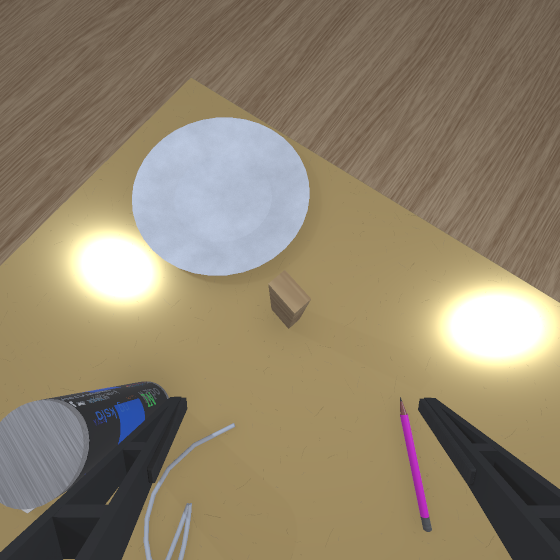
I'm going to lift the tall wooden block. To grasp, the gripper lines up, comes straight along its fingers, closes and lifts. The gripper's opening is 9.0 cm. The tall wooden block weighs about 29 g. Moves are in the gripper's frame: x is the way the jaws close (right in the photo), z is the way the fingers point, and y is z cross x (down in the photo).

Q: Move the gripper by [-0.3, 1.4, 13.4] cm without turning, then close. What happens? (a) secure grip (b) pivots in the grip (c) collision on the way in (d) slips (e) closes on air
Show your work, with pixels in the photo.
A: Open fingertips: [233, 310] and [340, 311]
Their height above the table: 6.6 cm
Way in: clear.
The fingers overlap it by 2.2 cm from their tips.
Width at the pads: 2.0 cm
Once gripped, the pads press on it about 10° from head-on.
Weight: about 29 g
Center of mass: [287, 305]
The pads can hold that.
Answer: a
